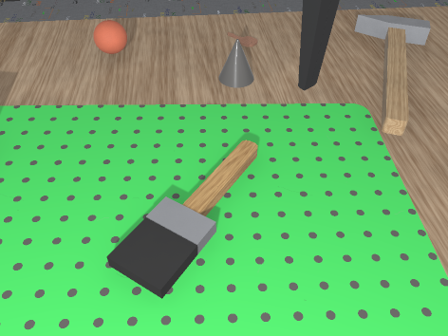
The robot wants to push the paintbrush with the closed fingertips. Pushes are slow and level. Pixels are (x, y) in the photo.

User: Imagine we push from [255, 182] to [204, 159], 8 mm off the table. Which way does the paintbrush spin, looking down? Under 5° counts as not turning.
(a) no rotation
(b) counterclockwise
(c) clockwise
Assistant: b
